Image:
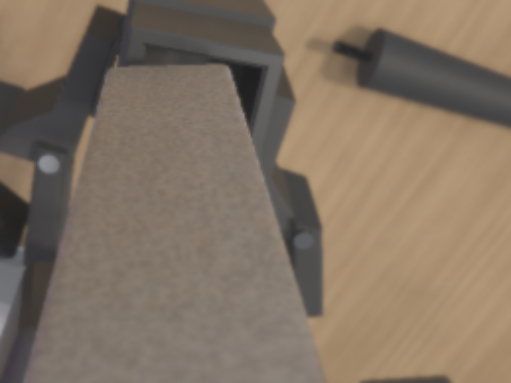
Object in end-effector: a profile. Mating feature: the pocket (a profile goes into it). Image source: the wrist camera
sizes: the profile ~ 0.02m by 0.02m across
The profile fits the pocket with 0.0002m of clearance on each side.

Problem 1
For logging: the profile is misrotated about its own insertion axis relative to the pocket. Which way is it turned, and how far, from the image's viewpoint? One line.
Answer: counterclockwise 12 degrees

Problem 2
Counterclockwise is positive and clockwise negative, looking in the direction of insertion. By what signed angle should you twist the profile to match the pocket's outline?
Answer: -12°

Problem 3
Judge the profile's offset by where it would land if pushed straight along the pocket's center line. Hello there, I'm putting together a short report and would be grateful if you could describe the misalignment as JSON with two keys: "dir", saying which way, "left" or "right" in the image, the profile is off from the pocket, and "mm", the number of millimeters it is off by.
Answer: {"dir": "left", "mm": 4.1}

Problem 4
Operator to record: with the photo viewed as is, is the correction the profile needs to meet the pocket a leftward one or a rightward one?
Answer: Rightward

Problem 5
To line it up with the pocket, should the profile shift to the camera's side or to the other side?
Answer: the other side

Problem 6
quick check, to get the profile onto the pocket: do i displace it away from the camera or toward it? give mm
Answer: away from the camera, 1.2 mm

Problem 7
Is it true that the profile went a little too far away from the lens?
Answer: No
